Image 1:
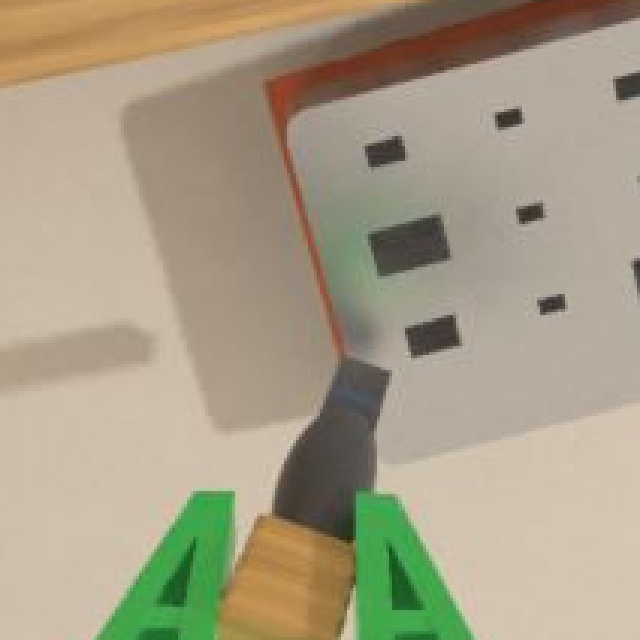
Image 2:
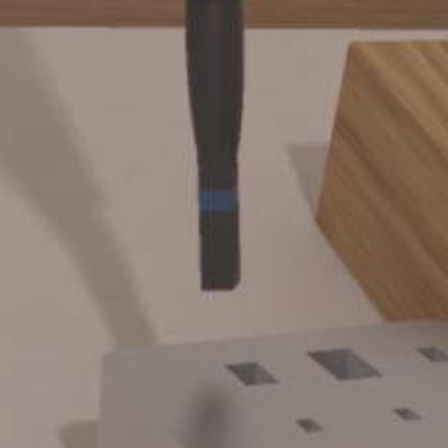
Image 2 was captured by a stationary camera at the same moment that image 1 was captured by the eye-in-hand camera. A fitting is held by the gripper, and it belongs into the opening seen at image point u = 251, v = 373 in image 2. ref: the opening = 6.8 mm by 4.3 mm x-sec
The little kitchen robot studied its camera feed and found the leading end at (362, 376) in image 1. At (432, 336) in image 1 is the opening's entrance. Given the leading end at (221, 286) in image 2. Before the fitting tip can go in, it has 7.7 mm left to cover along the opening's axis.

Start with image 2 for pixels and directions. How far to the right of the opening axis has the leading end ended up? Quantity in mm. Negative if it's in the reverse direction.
-4.3
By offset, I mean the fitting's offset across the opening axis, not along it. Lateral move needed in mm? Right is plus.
4.3 mm
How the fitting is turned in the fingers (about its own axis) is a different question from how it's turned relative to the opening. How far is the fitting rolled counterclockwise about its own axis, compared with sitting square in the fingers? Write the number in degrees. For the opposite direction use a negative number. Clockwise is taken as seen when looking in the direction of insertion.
-16
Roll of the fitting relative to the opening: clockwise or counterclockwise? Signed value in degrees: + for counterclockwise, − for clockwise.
-33
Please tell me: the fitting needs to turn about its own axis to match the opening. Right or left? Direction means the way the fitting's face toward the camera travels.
Right
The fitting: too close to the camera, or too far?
Too far
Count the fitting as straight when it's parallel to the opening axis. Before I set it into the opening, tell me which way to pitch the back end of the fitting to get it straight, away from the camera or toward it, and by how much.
Toward the camera by 9°
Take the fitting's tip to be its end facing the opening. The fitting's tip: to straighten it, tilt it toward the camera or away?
Away, by 9°.
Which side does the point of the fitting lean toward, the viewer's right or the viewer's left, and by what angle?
The viewer's right, 5°
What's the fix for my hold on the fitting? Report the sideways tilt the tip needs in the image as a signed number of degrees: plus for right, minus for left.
-5°
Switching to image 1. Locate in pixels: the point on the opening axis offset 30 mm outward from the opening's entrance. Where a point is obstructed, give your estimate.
(460, 418)
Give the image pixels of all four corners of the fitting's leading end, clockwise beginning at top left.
(343, 353), (392, 371), (382, 399), (333, 381)
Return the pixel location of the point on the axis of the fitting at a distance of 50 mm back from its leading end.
(292, 584)
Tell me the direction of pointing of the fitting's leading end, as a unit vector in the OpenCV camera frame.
[0.15, -0.31, 0.94]
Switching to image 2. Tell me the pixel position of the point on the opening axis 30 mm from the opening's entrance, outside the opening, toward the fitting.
(267, 132)
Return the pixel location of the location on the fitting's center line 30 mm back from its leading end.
(214, 41)
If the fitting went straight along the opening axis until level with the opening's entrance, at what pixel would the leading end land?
(217, 345)
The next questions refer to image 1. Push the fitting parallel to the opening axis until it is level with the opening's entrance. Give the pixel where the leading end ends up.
(359, 357)
